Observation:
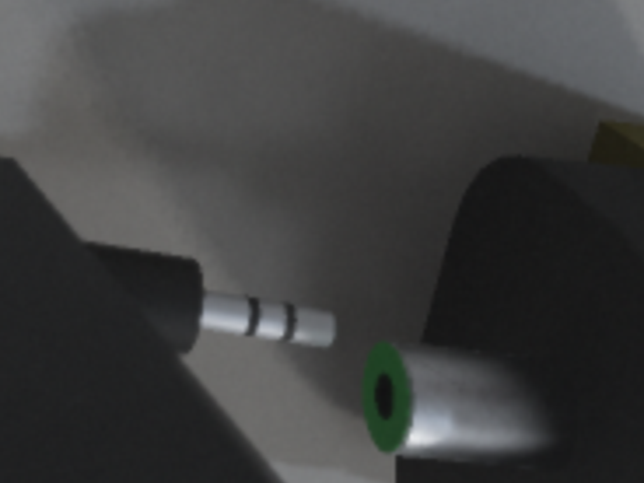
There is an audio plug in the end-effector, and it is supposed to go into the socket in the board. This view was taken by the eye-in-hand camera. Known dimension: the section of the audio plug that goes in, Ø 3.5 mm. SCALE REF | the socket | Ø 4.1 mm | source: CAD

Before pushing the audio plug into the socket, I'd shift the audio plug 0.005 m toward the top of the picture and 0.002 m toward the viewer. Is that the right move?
No. That move goes the wrong way. Swing the audio plug's rear end 3° toward the bottom of the picture and 2° away from the viewer, pivoting on its leading end. Shift the audio plug 0.005 m toward the bottom of the picture and 0.002 m toward the viewer. Then guide it straight in.
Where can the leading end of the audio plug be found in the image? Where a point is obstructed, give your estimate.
(331, 329)
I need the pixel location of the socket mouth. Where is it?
(384, 396)
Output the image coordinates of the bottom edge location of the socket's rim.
(385, 420)
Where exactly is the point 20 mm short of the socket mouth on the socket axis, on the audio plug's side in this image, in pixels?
(168, 373)
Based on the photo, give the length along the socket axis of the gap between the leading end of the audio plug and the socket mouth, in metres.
0.004 m
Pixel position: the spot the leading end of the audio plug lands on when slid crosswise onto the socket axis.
(341, 391)
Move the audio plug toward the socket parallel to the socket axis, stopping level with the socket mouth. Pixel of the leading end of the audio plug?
(373, 334)
